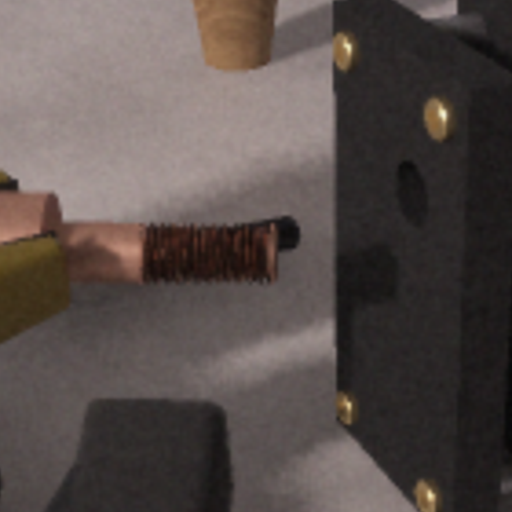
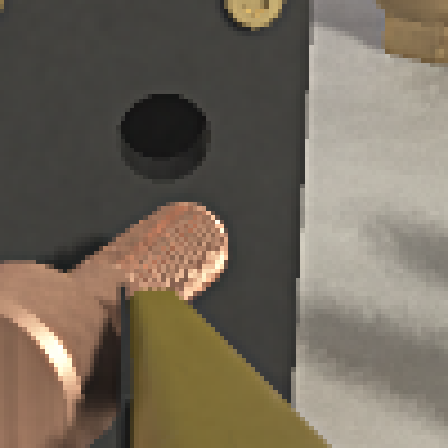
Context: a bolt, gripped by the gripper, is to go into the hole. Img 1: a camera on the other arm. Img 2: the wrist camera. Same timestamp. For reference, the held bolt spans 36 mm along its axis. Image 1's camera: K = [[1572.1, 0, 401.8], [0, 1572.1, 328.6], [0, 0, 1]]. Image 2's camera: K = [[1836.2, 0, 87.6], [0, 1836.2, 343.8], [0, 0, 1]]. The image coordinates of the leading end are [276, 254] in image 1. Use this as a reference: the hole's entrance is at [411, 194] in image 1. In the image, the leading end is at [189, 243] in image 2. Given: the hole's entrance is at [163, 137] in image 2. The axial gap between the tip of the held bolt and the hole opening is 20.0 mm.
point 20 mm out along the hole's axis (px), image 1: [270, 224]
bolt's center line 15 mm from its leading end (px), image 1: [156, 253]

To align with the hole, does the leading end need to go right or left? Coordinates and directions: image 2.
left

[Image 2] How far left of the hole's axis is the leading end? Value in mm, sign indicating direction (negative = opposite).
-1

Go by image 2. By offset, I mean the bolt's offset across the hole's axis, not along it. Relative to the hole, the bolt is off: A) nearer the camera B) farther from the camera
B

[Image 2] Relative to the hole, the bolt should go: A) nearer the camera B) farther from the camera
A
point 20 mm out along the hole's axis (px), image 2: [172, 204]
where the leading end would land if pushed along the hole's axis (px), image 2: [179, 172]
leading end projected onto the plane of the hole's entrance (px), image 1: [416, 223]
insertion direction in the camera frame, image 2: [0.00, -0.39, 0.92]

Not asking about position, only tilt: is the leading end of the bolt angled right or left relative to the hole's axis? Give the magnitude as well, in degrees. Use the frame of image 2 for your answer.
27.0° right

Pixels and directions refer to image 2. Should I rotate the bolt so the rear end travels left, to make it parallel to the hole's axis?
no

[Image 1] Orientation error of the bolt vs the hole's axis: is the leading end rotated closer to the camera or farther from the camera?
closer

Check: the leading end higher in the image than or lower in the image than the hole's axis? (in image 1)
lower

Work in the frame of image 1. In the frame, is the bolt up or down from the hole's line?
It's down from the line in the frame.
